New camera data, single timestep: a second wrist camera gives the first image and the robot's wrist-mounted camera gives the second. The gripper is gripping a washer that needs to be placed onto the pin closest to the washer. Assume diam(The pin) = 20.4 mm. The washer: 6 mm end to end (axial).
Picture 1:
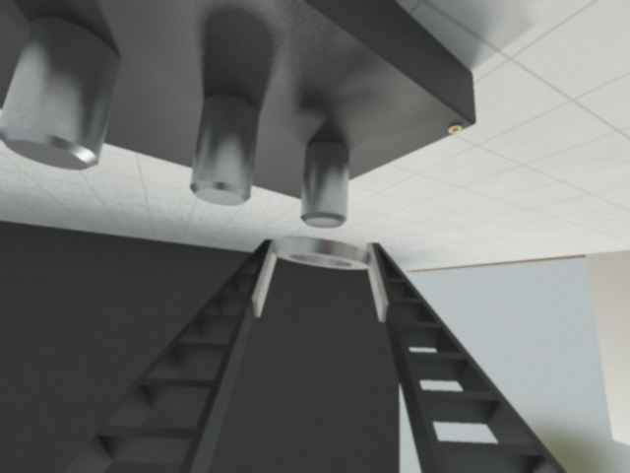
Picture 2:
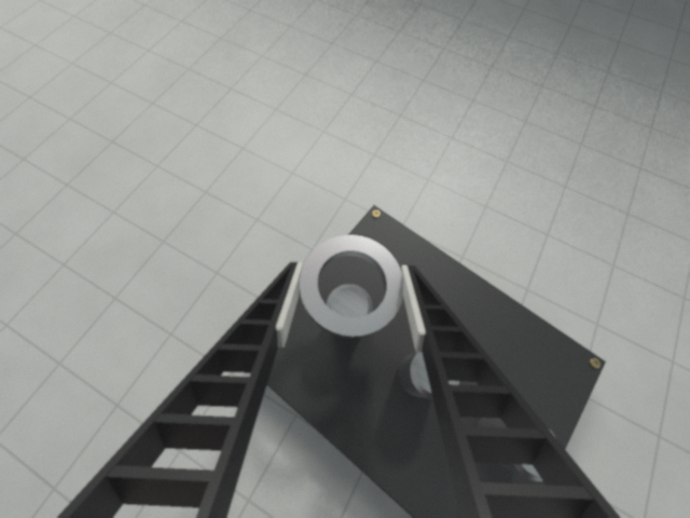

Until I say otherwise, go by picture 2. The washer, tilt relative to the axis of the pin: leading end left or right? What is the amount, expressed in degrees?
Left, 5 deg
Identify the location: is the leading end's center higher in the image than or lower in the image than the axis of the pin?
Higher
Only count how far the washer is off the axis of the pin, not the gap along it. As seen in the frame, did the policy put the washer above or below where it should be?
Above
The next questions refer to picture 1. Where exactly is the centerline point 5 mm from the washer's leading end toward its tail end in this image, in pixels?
[320, 258]
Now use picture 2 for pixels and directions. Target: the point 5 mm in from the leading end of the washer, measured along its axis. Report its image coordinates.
[352, 283]
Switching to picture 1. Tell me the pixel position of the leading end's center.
[322, 247]
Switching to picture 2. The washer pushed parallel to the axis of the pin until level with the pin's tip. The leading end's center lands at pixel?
[350, 293]
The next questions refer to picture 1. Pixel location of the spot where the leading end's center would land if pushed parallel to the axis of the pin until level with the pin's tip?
[323, 226]
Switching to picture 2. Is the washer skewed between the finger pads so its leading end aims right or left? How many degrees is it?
Left, 6 deg
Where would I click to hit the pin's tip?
[349, 305]
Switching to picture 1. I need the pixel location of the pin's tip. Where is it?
[323, 223]
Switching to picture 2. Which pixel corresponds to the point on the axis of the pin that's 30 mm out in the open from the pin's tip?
[351, 285]
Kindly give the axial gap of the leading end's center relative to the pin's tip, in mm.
9.6 mm
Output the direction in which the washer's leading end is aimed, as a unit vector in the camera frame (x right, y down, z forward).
[-0.10, 0.37, 0.92]
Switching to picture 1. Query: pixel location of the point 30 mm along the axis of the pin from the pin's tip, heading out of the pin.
[319, 294]
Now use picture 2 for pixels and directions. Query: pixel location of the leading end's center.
[350, 286]
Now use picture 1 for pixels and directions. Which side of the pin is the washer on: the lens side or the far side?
the far side
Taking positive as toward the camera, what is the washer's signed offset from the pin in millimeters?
-5.5 mm
